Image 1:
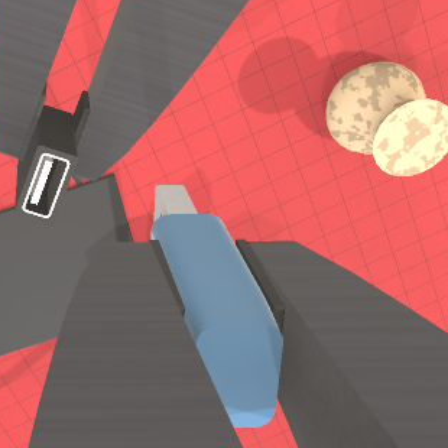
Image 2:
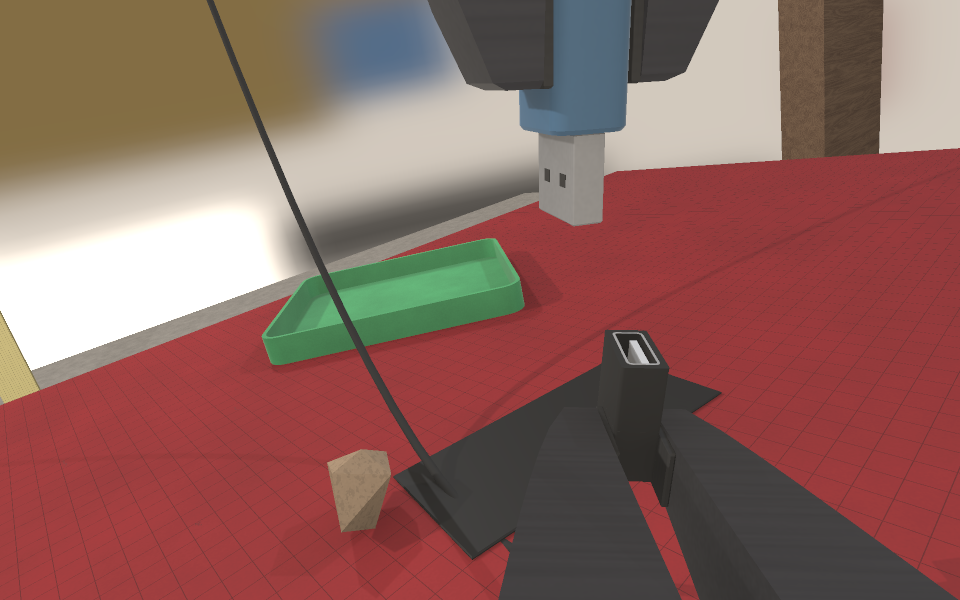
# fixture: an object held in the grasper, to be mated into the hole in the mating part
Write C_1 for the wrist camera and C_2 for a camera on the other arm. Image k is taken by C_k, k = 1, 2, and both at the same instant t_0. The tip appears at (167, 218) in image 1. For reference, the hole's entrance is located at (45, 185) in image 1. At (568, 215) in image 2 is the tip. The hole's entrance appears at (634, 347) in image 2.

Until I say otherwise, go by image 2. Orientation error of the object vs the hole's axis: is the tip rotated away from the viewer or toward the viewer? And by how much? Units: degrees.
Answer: 1.2° away
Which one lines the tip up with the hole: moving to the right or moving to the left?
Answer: Right
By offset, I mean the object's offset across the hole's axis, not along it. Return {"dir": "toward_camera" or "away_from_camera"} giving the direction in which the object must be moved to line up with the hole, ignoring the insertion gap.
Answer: {"dir": "away_from_camera"}
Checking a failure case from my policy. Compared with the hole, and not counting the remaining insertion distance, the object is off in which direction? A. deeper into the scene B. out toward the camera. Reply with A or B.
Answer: B
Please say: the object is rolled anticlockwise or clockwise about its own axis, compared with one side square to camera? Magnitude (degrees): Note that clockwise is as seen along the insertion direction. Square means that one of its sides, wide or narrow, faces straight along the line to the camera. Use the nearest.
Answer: 25.6° anticlockwise
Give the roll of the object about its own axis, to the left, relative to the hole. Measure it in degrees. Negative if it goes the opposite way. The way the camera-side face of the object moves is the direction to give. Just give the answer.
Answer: -18.1
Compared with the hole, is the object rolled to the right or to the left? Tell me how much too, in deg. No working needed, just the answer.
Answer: 18.1° right
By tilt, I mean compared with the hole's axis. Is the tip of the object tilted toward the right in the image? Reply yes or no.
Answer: yes
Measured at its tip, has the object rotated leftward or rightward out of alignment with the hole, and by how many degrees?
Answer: Rightward, 3.3°
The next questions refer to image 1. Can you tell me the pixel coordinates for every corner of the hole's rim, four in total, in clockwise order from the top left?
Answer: (43, 154), (68, 162), (47, 216), (24, 209)
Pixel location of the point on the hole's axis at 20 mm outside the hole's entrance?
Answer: (46, 236)
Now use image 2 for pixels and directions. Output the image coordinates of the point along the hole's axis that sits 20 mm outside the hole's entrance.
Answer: (648, 243)
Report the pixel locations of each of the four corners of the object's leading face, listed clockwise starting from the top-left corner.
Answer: (538, 209), (565, 206), (603, 223), (573, 227)
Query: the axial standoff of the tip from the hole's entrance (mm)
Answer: 28
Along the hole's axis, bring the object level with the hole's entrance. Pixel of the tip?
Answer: (557, 382)
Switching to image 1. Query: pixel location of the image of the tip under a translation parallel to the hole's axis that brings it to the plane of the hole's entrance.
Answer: (146, 150)
